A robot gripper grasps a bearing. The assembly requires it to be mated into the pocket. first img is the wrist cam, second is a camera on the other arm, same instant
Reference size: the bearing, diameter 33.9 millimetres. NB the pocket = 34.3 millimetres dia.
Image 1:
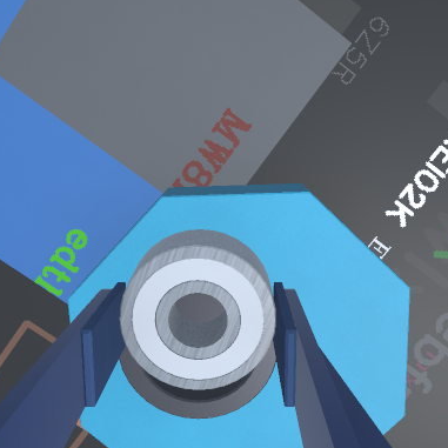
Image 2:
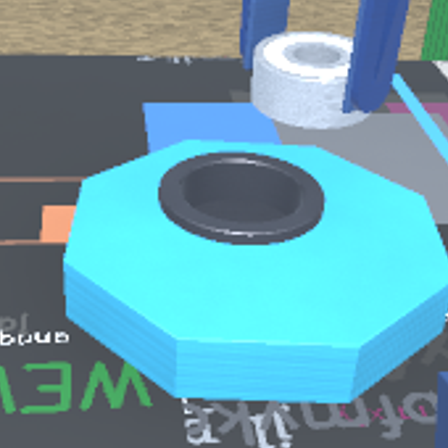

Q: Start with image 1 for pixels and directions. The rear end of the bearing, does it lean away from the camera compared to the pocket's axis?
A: yes

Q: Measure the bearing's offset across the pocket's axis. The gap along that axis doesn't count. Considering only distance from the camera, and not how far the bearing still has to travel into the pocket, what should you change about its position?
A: Move it farther from the camera

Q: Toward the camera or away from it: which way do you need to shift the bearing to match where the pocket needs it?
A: Away

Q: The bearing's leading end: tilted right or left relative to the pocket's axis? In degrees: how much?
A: 0.7° left
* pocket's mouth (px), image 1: (197, 347)
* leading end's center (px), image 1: (200, 297)
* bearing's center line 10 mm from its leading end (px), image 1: (198, 314)
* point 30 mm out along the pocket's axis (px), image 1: (189, 402)
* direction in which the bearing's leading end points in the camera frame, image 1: [-0.01, -0.26, 0.97]
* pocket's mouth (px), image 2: (242, 189)
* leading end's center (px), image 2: (311, 100)
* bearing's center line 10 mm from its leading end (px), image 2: (315, 65)
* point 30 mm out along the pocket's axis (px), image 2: (251, 87)
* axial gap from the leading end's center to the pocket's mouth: 21.5 mm
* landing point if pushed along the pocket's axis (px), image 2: (302, 169)
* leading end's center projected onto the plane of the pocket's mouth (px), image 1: (205, 271)
